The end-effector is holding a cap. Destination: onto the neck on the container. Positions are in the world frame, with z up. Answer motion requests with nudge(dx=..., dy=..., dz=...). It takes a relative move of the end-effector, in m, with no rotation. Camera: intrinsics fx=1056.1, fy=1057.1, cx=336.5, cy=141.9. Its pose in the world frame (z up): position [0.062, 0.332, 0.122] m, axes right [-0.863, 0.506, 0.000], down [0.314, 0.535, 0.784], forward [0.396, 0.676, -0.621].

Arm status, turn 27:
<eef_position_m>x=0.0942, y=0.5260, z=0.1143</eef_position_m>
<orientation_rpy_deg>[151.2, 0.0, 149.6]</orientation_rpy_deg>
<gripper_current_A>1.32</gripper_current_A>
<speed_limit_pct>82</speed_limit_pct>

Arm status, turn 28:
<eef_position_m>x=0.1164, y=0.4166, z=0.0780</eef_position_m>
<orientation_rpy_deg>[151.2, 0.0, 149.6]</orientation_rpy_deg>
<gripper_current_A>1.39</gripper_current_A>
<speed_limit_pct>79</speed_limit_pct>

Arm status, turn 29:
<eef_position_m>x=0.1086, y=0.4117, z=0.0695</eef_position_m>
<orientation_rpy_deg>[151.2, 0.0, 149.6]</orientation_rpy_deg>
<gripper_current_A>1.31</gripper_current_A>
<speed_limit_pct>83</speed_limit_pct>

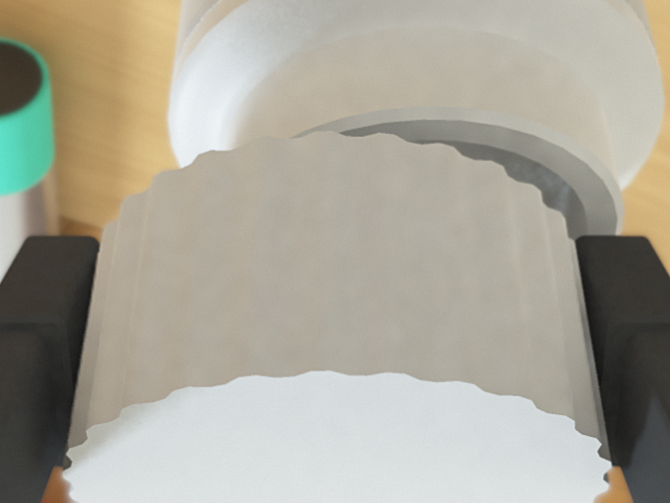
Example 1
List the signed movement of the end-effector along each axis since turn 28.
x=-0.0078, y=-0.0049, z=-0.0085
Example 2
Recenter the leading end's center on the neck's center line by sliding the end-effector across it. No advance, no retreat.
nudge(dx=-0.0069, dy=0.0046, dz=0.0000)
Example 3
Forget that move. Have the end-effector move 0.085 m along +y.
nudge(dx=0.0000, dy=0.0850, dz=0.0000)
